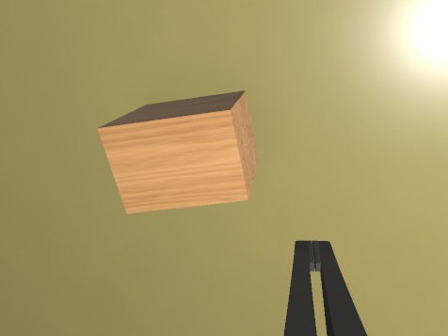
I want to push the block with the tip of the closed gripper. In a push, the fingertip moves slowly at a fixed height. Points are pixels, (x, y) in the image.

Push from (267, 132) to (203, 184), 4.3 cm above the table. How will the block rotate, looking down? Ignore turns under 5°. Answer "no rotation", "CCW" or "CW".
CW
